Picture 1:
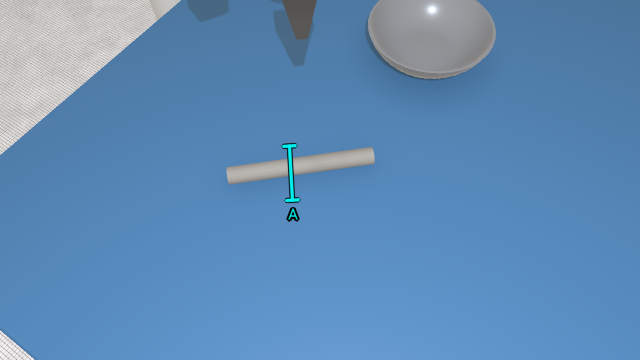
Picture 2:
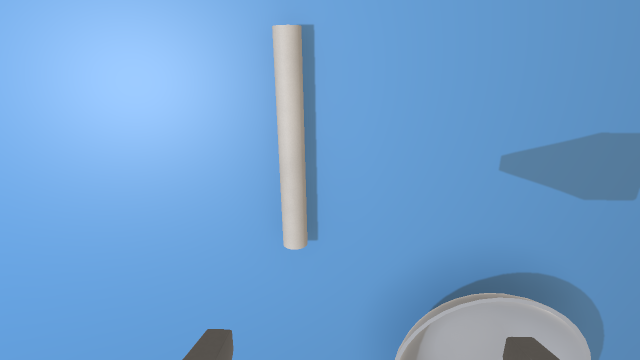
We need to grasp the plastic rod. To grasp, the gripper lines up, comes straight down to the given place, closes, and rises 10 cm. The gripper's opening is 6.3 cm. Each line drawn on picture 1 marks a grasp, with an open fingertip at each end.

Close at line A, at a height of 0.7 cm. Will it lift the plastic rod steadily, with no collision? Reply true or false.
true
